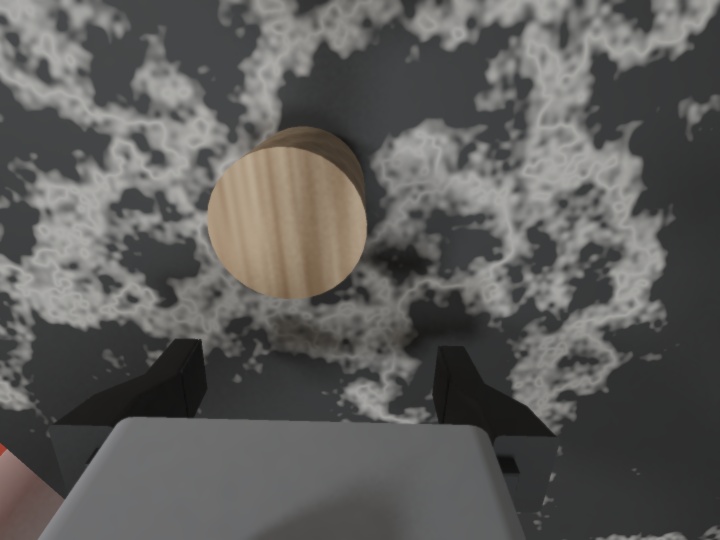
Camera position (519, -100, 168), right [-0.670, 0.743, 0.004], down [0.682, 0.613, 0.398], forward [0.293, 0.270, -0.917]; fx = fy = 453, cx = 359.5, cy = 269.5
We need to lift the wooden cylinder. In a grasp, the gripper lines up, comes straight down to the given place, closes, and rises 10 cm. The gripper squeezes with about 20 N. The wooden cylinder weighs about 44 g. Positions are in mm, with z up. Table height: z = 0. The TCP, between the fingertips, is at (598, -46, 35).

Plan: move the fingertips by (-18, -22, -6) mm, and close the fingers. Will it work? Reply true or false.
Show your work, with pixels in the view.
Open fingertips: (188, 284) and (426, 291)
Their height above the table: 29 mm
Way in: clear.
The fingers overlap it by 20 mm from their tips.
They only catch its edge, so the first finger pushes it aside.
Answer: false
